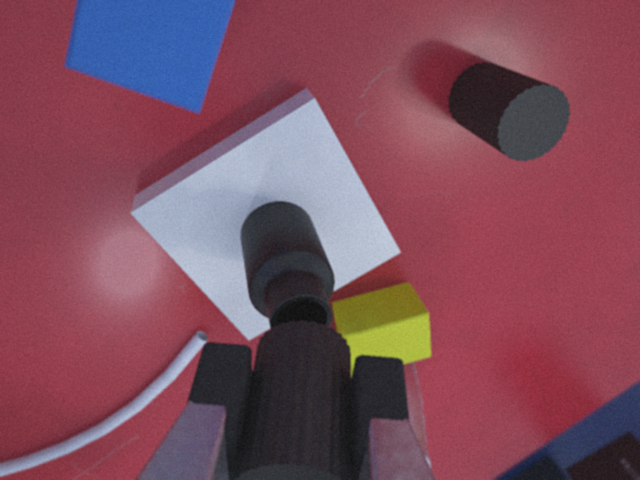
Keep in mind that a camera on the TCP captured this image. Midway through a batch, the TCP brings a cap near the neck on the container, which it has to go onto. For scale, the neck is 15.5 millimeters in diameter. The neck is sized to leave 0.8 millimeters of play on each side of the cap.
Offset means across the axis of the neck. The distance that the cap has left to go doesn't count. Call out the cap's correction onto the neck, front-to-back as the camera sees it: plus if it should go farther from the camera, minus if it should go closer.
-1.1 mm

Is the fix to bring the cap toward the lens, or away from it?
Toward the lens, 1.1 mm.

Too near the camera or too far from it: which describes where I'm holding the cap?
Too far from it.

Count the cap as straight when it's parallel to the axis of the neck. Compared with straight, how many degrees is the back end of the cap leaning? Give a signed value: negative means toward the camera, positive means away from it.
+6°

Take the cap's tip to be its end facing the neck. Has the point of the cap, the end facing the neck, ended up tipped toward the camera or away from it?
Toward the camera

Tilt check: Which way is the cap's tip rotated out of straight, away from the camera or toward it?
The tip is rotated 6° toward the camera.

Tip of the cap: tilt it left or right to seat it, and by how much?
Left by 16°

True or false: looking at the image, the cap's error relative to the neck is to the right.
False

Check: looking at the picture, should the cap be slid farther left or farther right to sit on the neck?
Farther right

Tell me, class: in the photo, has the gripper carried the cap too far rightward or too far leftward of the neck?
It has carried it too far leftward.
